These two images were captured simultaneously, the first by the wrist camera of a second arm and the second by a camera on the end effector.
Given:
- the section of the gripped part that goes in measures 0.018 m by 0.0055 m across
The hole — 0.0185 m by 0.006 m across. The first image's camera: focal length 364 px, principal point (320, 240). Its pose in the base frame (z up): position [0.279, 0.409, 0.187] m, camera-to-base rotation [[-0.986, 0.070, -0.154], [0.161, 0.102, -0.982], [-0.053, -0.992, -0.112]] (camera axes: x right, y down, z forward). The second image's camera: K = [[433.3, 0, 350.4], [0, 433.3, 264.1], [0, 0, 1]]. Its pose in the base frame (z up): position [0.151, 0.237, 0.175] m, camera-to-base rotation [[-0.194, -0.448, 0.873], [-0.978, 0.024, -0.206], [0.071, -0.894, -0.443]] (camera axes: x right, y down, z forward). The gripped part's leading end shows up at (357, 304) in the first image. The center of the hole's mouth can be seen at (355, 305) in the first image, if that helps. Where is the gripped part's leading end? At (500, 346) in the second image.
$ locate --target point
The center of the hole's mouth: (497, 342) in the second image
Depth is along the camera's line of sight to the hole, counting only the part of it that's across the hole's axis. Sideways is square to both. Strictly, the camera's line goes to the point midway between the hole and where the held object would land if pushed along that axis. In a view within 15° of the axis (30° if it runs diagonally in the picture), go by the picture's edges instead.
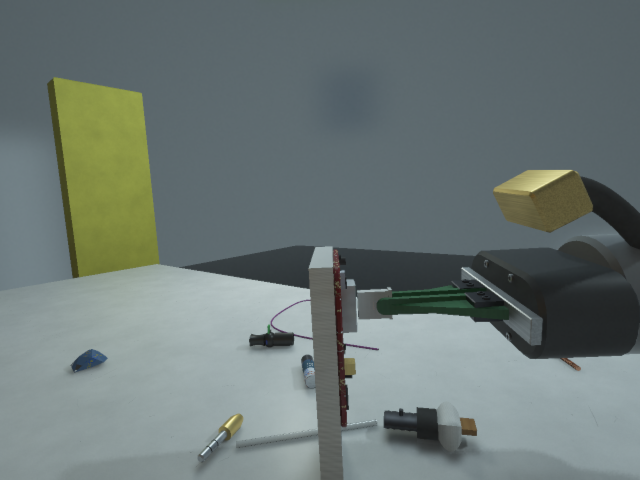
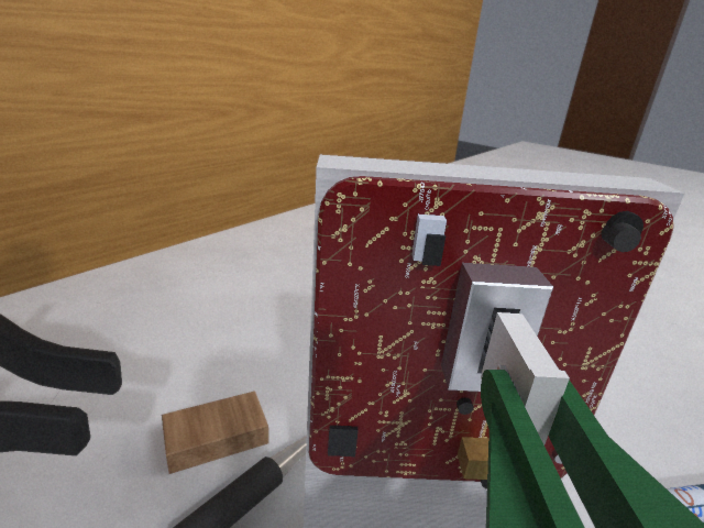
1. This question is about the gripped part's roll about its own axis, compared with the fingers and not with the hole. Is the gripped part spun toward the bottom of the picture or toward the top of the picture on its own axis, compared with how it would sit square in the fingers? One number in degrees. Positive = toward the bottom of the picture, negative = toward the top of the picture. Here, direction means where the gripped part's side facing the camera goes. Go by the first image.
-4.1

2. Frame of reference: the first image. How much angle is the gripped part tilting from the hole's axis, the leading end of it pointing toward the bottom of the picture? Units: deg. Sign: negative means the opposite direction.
0.2

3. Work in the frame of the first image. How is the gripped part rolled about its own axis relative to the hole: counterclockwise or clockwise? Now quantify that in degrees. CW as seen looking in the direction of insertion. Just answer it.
0.0°

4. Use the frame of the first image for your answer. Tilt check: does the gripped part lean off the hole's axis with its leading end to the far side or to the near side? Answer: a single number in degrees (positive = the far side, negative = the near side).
0.3
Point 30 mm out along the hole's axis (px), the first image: (402, 303)
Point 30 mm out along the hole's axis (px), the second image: (553, 451)
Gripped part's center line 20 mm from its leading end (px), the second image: (533, 412)
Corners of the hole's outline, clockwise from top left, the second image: (493, 307), (520, 309), (501, 374), (477, 373)
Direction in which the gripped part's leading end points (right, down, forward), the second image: [0.00, -0.44, 0.90]
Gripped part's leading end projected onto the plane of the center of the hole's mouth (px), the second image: (498, 342)
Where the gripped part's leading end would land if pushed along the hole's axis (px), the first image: (355, 305)
